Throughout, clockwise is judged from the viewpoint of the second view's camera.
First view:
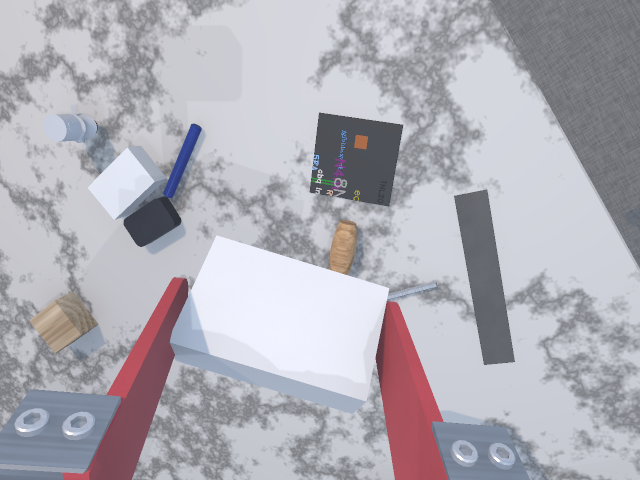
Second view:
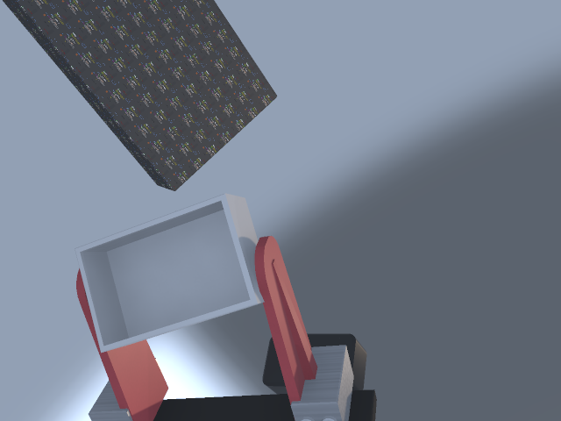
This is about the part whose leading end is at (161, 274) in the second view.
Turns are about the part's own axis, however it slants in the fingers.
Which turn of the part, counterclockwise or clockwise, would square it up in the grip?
Clockwise

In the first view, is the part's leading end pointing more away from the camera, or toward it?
Away
